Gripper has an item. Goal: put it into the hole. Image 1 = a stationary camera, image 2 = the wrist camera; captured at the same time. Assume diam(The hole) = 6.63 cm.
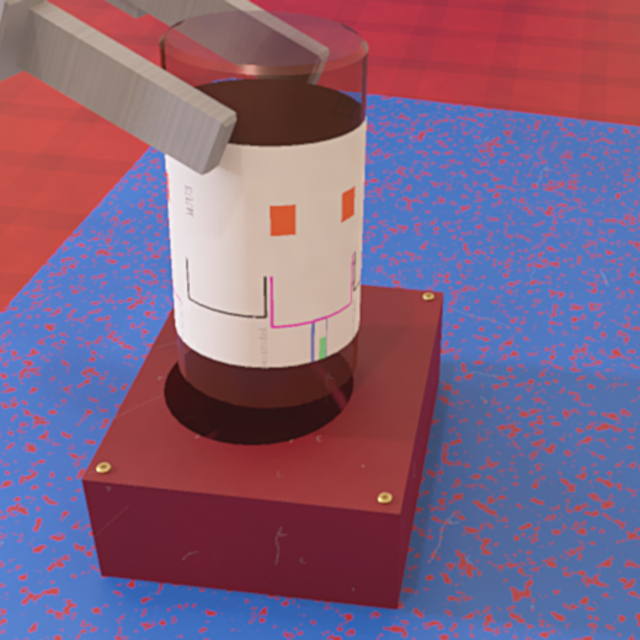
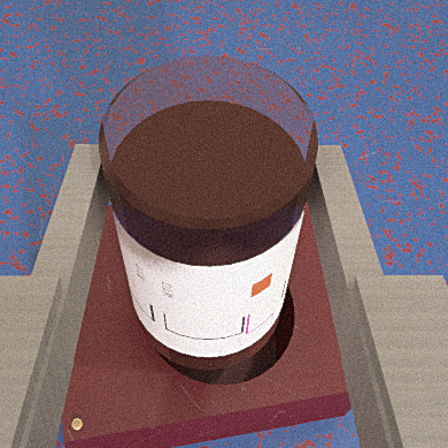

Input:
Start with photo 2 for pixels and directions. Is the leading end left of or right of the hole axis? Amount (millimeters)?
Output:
Left, 5.8 mm
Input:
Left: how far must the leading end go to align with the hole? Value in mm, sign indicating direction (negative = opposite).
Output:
-5.8
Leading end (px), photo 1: (269, 362)
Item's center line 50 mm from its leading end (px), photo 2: (208, 241)
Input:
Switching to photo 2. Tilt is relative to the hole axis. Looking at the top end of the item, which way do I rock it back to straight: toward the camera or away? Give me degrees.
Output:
Away from the camera, 2°
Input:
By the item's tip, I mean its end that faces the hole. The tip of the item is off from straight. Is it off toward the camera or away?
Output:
away
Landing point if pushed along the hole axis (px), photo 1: (269, 375)
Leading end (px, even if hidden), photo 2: (208, 298)
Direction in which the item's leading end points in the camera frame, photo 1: [-0.07, 0.85, 0.53]
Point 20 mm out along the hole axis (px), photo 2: (225, 288)
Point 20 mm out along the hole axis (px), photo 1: (256, 337)
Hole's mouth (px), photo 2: (219, 307)
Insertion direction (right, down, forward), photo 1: [-0.04, 0.79, 0.61]
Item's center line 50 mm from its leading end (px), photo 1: (267, 232)
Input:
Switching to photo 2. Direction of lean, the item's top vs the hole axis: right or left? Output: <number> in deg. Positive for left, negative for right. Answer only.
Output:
6
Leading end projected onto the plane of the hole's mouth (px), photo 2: (206, 304)
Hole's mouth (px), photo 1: (259, 383)
